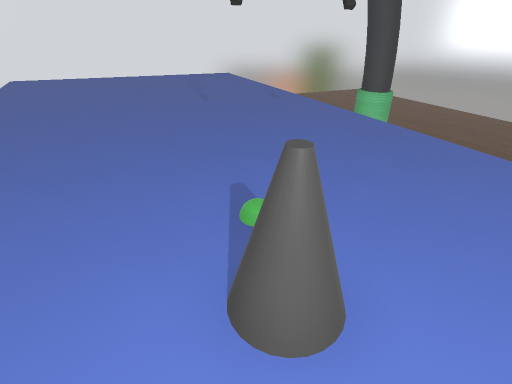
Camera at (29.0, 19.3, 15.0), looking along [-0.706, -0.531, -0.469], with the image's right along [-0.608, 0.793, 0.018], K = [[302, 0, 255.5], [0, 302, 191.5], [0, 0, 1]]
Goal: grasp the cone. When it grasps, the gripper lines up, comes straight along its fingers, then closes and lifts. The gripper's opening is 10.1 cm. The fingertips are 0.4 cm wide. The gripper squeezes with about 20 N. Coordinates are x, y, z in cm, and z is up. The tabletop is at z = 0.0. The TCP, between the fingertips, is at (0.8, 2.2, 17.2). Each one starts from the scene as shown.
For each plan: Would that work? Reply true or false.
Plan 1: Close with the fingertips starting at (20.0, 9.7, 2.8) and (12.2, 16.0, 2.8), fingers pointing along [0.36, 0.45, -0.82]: true
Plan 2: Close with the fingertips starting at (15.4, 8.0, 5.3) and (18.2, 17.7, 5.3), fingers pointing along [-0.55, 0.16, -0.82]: true
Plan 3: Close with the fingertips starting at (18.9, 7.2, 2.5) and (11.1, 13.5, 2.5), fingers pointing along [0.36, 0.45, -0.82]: false
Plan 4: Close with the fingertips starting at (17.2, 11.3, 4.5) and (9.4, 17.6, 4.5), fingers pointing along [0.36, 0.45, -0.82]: false
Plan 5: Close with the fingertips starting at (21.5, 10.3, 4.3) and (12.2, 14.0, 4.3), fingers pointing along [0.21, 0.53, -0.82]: true
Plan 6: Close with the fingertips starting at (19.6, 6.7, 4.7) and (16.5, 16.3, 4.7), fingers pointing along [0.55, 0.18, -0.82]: true
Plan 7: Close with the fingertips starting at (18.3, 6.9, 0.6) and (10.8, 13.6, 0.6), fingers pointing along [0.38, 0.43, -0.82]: false
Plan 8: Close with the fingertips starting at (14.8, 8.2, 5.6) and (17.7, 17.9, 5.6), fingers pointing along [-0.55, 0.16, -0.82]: true
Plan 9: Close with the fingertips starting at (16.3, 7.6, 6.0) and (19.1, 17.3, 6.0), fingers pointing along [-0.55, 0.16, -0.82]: true
